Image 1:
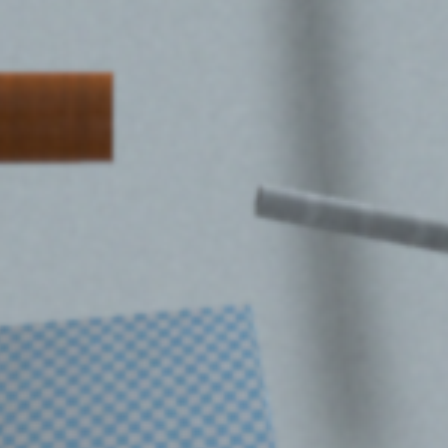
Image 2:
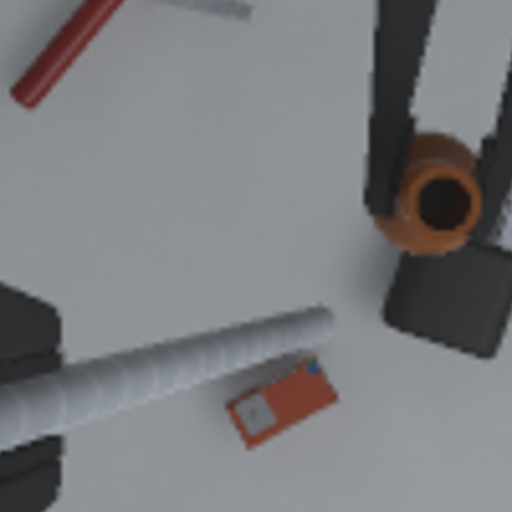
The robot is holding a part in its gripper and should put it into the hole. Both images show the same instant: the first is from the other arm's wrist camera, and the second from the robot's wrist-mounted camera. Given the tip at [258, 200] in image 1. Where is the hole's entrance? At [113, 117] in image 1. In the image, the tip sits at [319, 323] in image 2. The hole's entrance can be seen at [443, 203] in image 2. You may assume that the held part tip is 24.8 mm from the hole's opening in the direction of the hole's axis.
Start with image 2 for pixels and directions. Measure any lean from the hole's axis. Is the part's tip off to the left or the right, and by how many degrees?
The right, 11°
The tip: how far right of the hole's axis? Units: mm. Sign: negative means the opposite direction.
-21.7
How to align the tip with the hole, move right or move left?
right
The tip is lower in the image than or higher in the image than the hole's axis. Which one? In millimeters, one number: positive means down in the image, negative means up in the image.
18.0
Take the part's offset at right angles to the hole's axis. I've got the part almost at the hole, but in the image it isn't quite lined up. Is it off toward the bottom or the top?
bottom
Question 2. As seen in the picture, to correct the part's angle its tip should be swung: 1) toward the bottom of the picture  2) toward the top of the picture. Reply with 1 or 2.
2
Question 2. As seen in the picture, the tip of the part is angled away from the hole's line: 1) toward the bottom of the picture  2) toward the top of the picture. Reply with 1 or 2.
1
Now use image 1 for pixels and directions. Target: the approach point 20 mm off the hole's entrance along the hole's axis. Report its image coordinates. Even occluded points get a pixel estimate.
[247, 116]
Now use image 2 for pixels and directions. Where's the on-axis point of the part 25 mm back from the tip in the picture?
[287, 332]
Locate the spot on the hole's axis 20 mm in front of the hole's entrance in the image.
[452, 209]
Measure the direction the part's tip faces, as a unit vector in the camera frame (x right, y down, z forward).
[0.08, 0.04, 1.00]
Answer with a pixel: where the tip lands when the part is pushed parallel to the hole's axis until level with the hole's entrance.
[319, 307]
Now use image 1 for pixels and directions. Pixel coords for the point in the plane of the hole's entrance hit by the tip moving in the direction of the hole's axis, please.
[113, 201]
